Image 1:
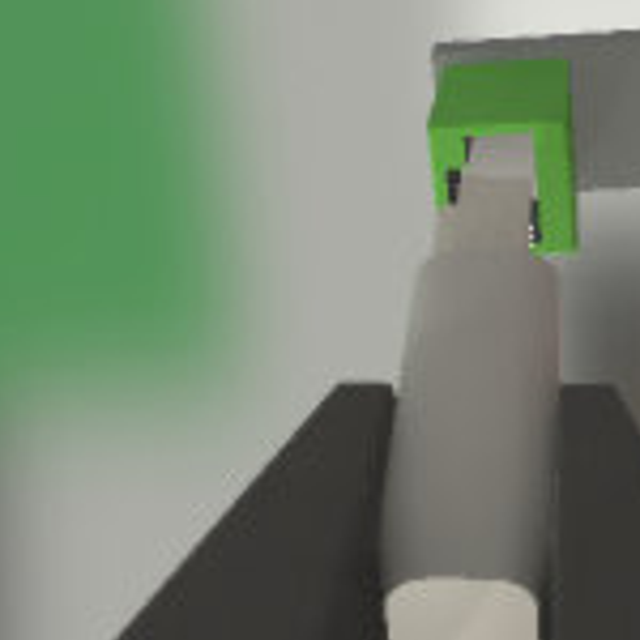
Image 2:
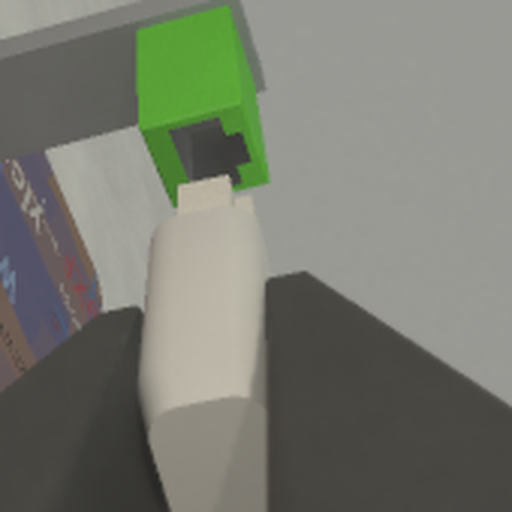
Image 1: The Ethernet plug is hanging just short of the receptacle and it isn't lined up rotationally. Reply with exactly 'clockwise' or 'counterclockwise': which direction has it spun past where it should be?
clockwise

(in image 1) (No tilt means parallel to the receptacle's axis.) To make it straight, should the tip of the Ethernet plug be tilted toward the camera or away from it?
The tip should be tilted 16° away from the camera.
